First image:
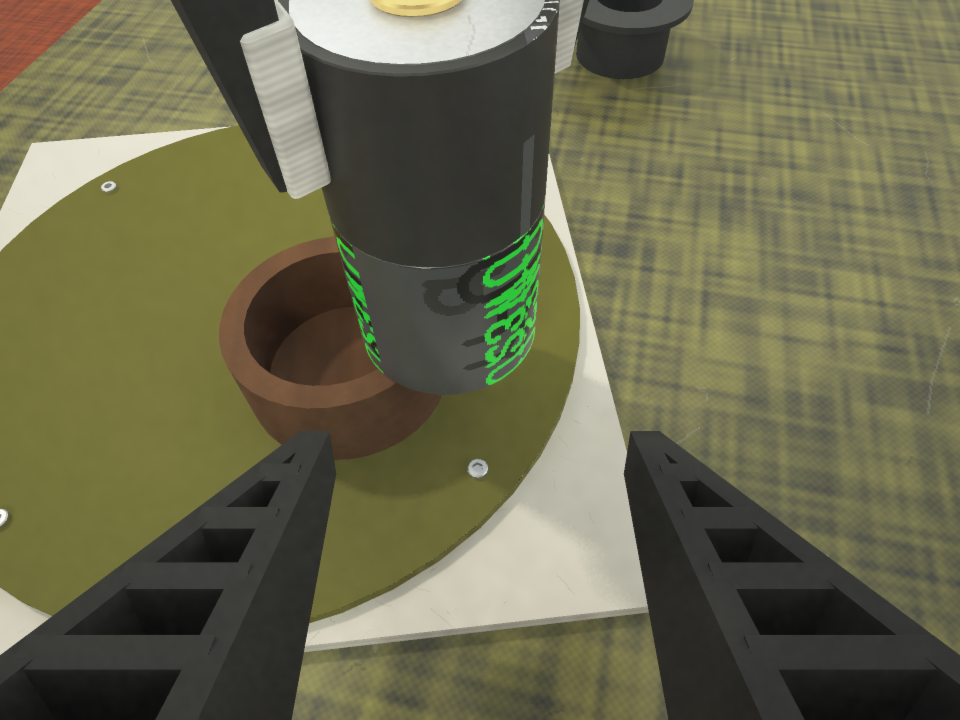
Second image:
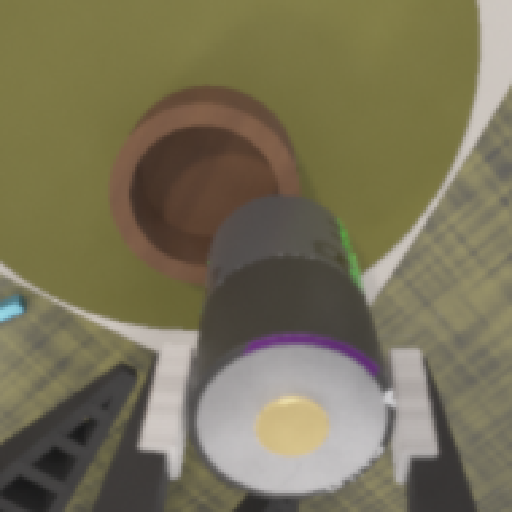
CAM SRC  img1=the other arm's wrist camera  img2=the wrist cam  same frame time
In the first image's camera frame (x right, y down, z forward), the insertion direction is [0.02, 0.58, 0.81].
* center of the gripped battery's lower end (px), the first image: (449, 323)
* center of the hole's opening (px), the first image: (331, 313)
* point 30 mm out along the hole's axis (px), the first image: (291, 192)
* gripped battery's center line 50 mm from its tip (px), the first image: (425, 80)
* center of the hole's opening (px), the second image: (204, 198)
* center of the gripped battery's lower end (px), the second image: (281, 261)
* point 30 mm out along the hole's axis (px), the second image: (192, 253)
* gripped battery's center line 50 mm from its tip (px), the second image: (289, 385)
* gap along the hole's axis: 0.2 mm
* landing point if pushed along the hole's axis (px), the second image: (281, 261)
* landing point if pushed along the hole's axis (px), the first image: (449, 323)
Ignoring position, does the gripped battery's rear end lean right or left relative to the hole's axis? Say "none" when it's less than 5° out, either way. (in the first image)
none
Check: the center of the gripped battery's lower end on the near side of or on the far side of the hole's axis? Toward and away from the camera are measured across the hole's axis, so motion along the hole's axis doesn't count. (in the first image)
near side
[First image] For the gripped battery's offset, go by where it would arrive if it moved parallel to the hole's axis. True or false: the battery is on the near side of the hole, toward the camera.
True
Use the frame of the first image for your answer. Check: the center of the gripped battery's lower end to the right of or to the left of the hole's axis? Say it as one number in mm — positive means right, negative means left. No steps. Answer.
21.7
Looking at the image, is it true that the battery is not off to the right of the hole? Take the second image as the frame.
No
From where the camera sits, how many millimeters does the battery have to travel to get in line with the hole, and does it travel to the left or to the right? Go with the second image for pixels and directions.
18.1 mm, to the left
